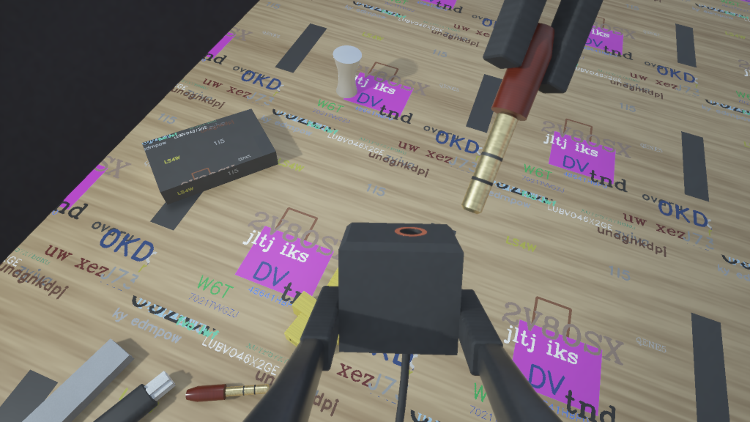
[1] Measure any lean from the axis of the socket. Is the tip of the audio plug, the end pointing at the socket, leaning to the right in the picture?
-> No

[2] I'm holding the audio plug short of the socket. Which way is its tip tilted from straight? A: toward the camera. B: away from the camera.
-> A

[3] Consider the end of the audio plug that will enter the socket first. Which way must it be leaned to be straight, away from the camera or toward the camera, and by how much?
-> Away from the camera, 11°

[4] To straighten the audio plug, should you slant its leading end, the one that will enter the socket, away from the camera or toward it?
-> away

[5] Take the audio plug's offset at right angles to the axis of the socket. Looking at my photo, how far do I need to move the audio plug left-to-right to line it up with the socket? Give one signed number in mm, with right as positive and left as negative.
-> -17.3 mm

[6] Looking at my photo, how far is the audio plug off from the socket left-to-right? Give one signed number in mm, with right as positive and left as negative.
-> +17.3 mm

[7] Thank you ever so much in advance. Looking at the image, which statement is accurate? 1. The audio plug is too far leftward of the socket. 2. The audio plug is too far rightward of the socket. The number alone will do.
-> 2
